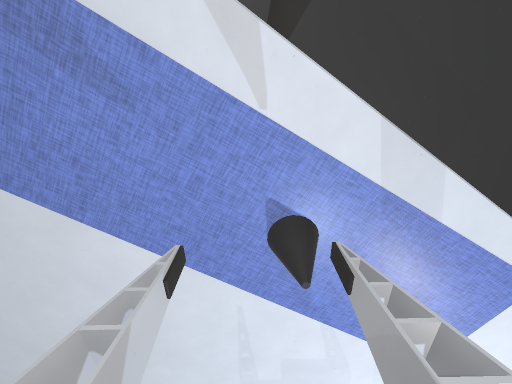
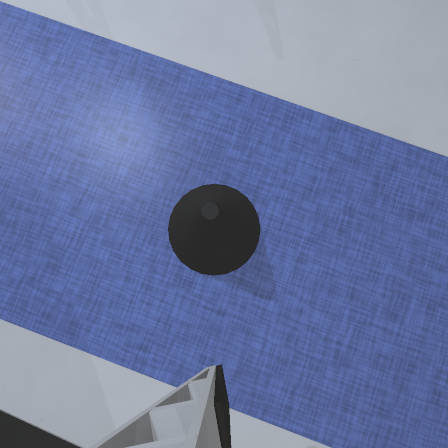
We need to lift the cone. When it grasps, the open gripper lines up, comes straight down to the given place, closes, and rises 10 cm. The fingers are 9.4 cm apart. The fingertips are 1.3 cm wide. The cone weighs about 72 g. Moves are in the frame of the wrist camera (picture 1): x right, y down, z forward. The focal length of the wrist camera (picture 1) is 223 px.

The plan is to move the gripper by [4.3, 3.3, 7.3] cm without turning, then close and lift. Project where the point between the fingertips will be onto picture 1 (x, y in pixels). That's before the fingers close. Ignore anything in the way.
[301, 265]

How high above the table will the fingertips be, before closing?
4.9 cm

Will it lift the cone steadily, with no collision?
Yes
